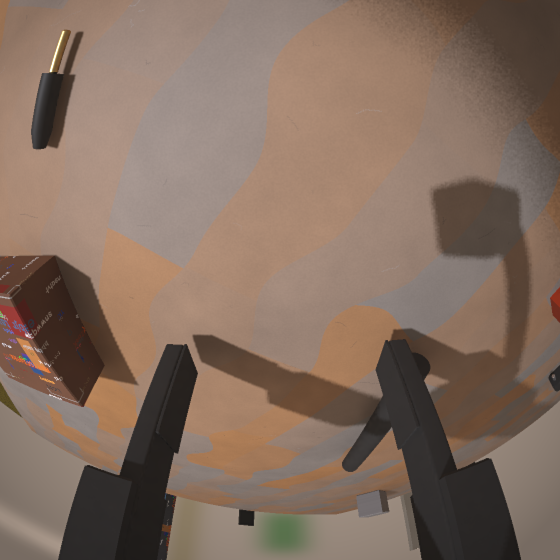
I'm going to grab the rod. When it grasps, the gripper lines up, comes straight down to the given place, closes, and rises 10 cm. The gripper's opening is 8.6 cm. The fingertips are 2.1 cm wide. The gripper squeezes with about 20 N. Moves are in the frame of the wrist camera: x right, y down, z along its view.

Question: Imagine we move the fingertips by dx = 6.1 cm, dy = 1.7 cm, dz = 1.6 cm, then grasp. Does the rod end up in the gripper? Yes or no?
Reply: Yes

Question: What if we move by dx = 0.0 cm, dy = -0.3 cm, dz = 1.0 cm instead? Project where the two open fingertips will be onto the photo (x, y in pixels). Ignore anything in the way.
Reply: [198, 348] and [373, 344]
